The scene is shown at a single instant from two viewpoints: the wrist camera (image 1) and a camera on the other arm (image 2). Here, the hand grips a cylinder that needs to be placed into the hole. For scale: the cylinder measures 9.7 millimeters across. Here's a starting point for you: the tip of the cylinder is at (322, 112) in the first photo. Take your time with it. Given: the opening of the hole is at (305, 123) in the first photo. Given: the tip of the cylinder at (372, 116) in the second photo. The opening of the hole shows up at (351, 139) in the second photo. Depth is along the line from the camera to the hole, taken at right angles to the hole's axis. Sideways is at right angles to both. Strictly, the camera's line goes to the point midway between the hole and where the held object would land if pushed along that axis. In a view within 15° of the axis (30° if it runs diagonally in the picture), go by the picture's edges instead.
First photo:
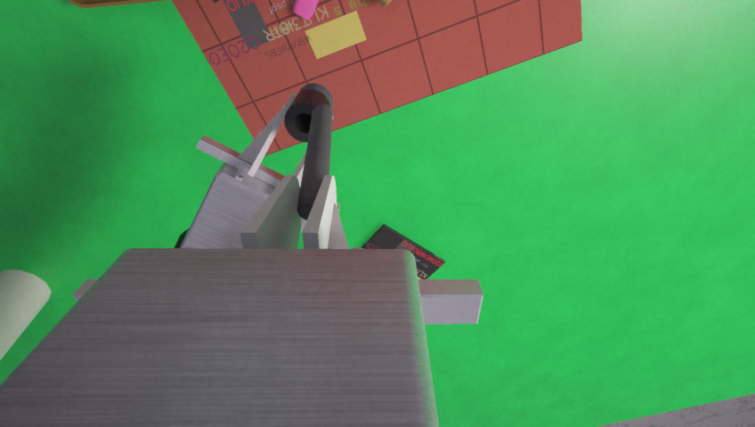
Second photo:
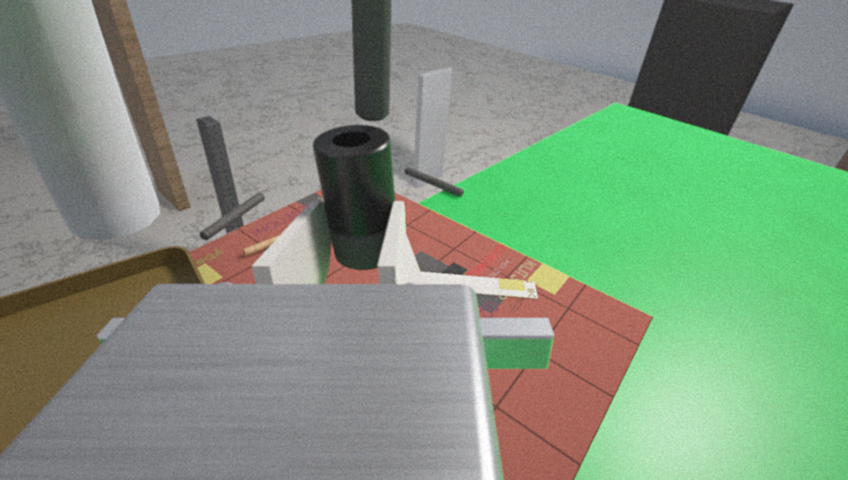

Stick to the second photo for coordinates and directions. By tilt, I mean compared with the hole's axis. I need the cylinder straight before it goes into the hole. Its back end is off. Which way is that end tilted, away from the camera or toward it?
Toward the camera.
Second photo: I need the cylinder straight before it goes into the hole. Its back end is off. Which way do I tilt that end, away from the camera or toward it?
Away from the camera.
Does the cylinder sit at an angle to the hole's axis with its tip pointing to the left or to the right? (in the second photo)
Left
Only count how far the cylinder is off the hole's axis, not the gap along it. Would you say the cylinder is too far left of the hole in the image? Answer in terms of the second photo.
No
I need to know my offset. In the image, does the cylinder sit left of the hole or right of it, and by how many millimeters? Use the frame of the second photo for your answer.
Right of it, 6.5 mm
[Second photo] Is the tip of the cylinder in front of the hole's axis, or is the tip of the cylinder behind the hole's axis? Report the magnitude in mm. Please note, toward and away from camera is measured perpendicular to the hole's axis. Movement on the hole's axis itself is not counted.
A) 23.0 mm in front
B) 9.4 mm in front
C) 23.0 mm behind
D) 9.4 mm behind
D
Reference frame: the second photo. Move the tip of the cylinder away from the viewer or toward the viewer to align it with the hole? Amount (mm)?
9.4 mm toward
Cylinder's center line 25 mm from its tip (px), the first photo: (320, 135)
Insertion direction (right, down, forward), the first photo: [-0.02, -0.53, 0.85]
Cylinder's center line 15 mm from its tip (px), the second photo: (371, 62)
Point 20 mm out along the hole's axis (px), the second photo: (340, 61)
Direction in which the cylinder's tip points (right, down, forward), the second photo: [-0.08, 0.78, 0.62]
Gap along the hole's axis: 2.3 mm
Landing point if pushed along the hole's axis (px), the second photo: (373, 123)
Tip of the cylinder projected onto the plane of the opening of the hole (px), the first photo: (323, 111)
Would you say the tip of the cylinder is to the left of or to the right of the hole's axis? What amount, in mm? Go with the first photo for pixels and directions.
5.9 mm right
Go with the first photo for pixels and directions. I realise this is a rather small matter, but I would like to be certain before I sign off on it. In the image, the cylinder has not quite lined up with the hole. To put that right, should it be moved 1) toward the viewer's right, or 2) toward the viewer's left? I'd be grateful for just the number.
2
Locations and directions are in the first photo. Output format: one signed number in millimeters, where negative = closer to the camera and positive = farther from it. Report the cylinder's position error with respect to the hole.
-9.7
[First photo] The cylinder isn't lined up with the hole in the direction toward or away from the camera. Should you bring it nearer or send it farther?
Farther
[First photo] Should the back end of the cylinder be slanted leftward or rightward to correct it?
It should be slanted leftward.
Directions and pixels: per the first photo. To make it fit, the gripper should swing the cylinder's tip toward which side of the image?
Right
